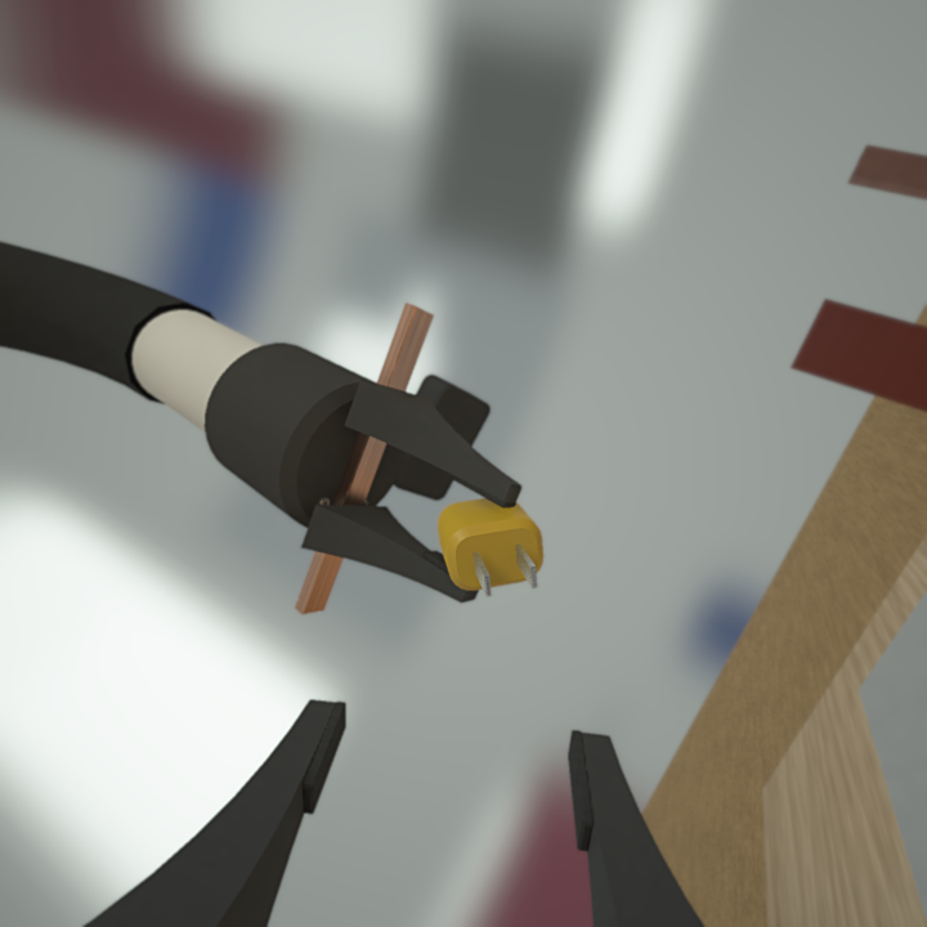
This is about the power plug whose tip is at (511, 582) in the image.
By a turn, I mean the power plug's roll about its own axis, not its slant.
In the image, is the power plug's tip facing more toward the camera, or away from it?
Toward
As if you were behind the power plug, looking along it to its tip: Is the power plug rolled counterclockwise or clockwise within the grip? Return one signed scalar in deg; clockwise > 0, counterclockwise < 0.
28.3
